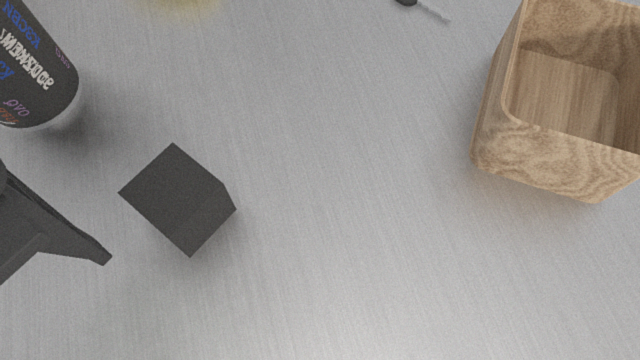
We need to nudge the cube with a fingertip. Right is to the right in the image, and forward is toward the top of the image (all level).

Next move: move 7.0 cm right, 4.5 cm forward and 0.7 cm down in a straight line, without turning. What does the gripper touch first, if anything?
The cube
